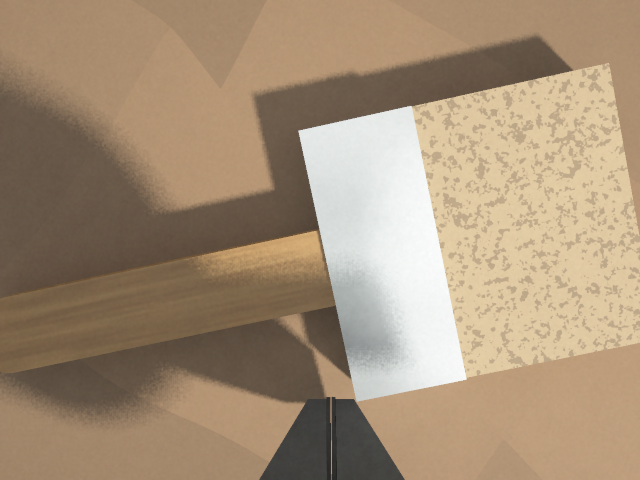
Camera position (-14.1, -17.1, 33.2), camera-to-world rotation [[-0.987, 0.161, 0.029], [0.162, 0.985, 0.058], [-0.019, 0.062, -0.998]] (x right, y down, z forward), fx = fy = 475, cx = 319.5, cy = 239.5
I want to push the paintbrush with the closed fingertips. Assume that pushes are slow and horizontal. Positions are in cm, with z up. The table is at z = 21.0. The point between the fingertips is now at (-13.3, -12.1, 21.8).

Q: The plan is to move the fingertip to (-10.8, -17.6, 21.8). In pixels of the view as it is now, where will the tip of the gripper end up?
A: (189, 210)

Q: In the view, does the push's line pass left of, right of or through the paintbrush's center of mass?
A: Left of it

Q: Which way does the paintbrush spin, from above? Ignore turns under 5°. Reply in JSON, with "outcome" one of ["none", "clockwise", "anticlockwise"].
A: {"outcome": "clockwise"}
